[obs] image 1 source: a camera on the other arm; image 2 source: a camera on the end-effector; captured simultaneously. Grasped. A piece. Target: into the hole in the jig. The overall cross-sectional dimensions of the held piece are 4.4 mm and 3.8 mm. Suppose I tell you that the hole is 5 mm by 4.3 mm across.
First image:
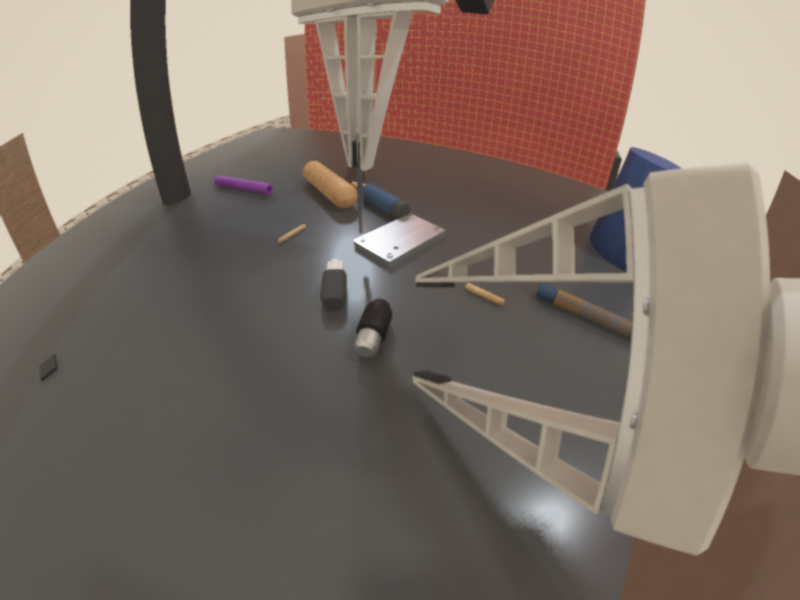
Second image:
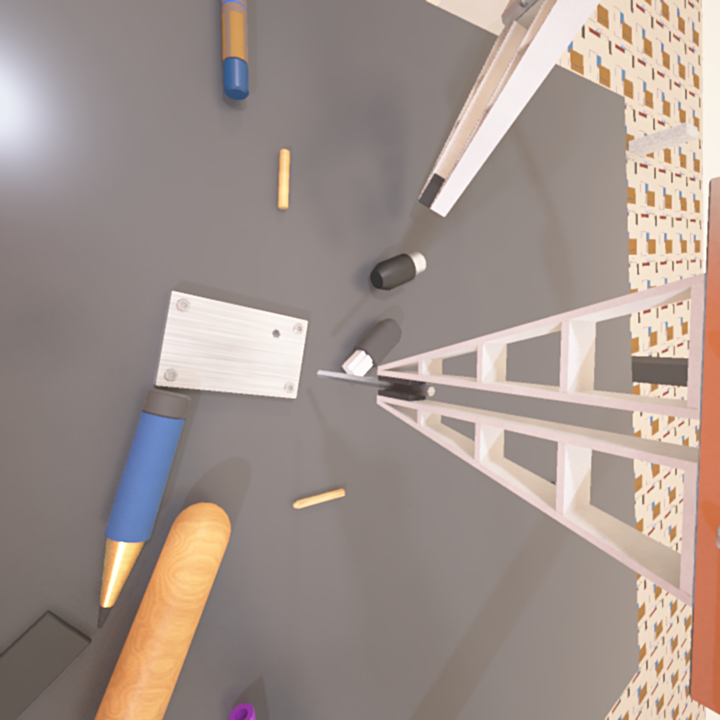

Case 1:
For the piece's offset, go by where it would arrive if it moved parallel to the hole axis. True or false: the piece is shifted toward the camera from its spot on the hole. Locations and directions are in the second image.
False

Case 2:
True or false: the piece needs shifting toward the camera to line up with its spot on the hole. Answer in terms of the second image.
True

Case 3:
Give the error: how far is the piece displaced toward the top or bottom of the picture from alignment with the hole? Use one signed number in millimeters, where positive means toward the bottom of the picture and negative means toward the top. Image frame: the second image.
+20 mm

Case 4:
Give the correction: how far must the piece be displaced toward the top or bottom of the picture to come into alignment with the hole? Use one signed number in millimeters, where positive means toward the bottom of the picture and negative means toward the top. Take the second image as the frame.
-20 mm
